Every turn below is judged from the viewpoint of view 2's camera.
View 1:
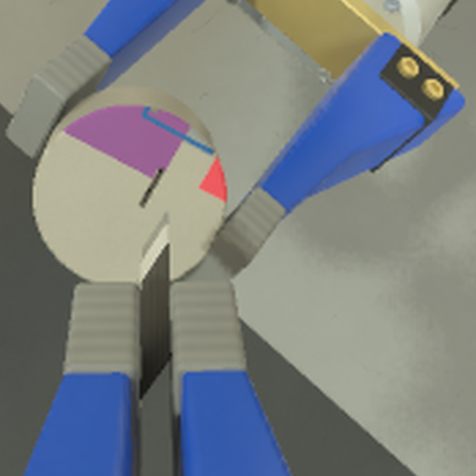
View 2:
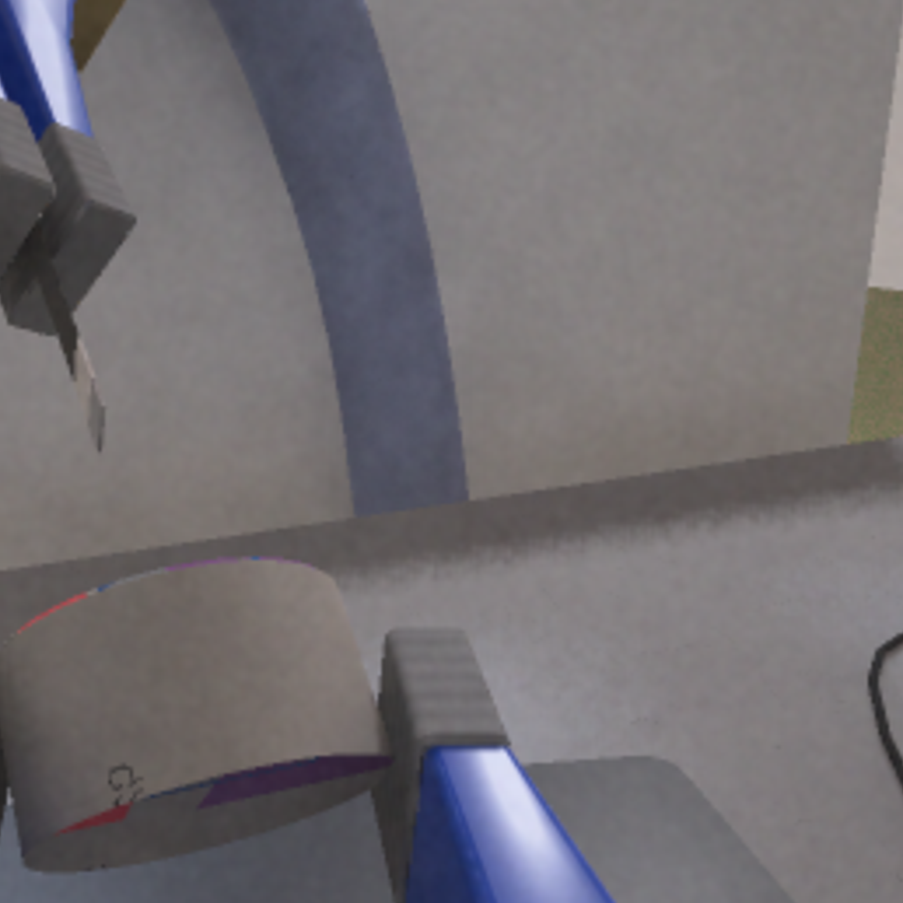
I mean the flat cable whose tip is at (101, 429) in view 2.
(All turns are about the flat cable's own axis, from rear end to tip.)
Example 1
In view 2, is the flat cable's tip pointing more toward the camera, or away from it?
toward
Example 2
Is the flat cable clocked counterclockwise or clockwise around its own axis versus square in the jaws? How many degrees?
30° counterclockwise
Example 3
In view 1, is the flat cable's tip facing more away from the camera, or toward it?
away
